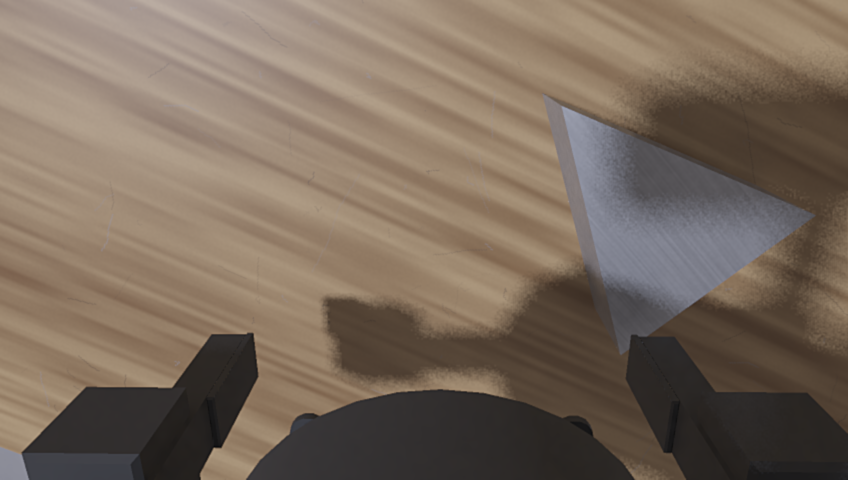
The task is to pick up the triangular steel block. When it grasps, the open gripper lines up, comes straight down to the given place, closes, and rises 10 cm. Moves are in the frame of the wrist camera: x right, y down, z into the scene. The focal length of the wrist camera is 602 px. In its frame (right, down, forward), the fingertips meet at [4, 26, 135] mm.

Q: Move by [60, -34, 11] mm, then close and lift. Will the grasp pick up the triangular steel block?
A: Yes.

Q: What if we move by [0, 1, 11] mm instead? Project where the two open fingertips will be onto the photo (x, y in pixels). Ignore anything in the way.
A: [268, 348] and [612, 350]

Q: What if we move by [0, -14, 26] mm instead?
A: [283, 285] and [594, 286]
